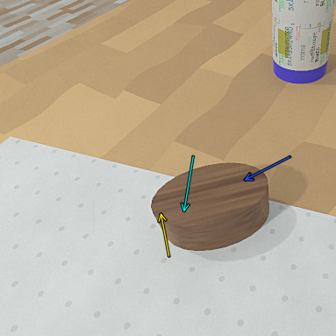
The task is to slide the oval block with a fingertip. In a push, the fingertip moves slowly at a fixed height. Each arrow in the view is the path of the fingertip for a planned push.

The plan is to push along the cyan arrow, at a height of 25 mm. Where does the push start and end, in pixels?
From (193, 156) to (184, 211)

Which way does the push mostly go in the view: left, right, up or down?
down

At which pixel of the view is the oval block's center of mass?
(214, 206)

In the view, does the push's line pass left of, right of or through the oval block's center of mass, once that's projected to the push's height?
Left of it

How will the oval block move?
It slides, and turns counterclockwise by about 45° (seen from above).
